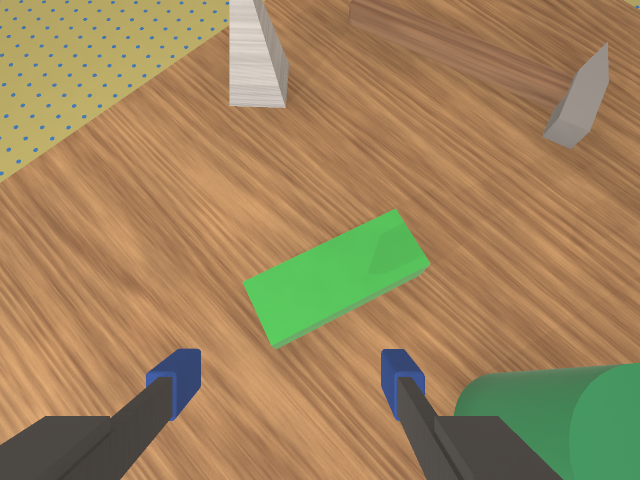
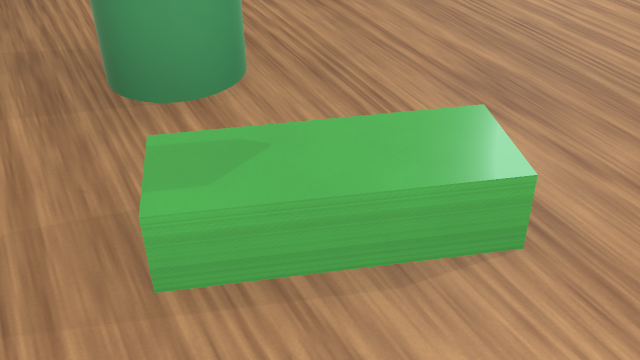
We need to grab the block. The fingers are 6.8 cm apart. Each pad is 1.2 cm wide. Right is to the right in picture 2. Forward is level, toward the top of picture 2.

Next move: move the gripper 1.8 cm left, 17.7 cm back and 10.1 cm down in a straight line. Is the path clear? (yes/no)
no
